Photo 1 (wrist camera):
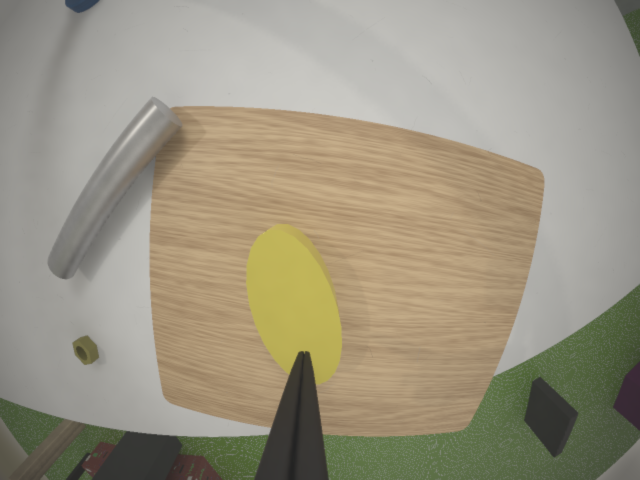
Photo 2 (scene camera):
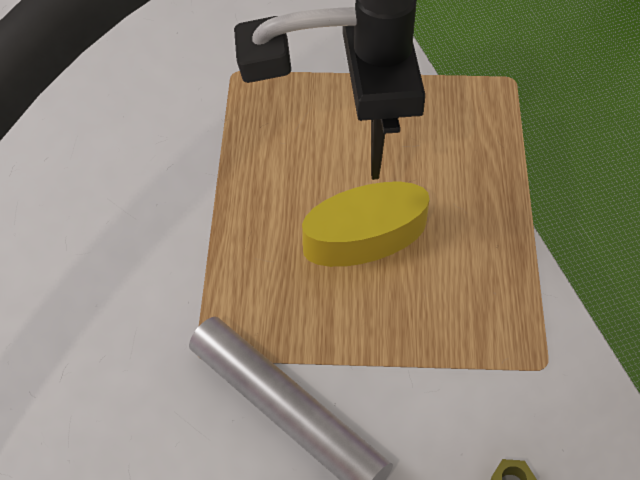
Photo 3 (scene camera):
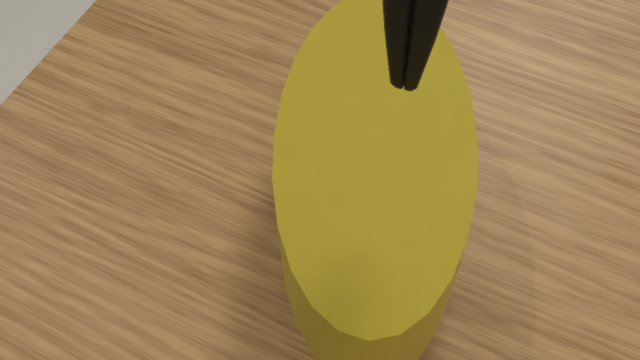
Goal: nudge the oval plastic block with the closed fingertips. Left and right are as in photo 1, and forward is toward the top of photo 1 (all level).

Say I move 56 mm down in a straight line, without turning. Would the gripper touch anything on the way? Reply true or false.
true
